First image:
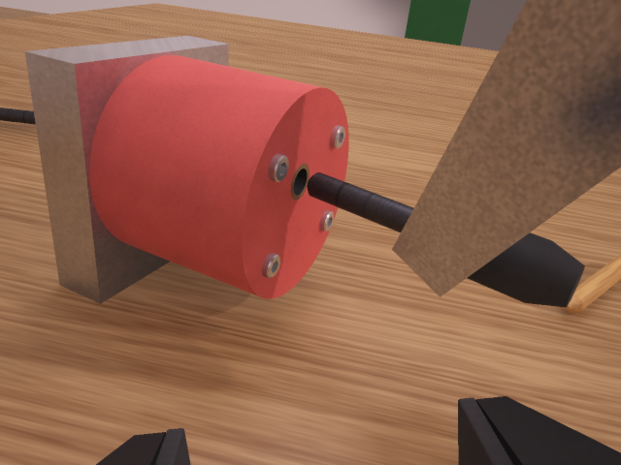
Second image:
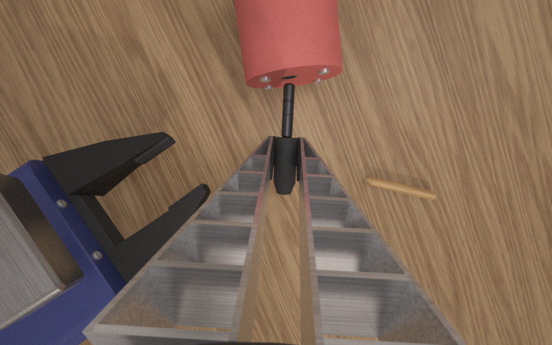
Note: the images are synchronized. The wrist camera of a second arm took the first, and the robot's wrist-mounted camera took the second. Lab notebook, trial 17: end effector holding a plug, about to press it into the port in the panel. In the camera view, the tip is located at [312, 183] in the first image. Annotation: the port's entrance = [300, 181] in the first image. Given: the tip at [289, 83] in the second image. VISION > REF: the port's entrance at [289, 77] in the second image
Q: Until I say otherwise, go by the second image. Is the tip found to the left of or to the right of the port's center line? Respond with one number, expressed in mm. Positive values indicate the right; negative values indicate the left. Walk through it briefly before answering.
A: Tip at [289, 83], port at [289, 77]
Gap along the axis ≈ 3.6 mm
Pushed straight in, it lands at [288, 77]
Its miss has a component of 0.7 px to the left
Scale that way ≈ 1.78 px/mm
Offset = 0.7 / 1.78 = 0.4 mm
Final answer: -0.4
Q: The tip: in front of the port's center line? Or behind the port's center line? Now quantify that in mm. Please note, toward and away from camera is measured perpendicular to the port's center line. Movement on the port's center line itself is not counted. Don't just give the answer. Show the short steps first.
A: The second image: tip at [289, 83], port at [289, 77]
The first image: tip at [312, 183], port at [300, 181]
Let g be the gap along the axis, d the offset away from the second image's camera, and s the offset to the right in the second image
s ≈ -0.4 mm
In the second image it looks 3.4 mm out along the axis: 0.98 g + 0.19 d = 3.4
In the first image it looks -0.5 mm across the axis (down is positive): 0.9 d - 0.44 s = -0.5
Solving: g = 3.6 mm, d = -0.8 mm
Final answer: in front, 0.8 mm
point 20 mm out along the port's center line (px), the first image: [373, 203]
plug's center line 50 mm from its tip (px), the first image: [508, 260]
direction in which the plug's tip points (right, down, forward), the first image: [-0.80, -0.36, 0.48]
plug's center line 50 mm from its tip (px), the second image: [284, 171]
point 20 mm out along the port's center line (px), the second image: [293, 113]
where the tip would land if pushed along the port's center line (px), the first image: [299, 179]
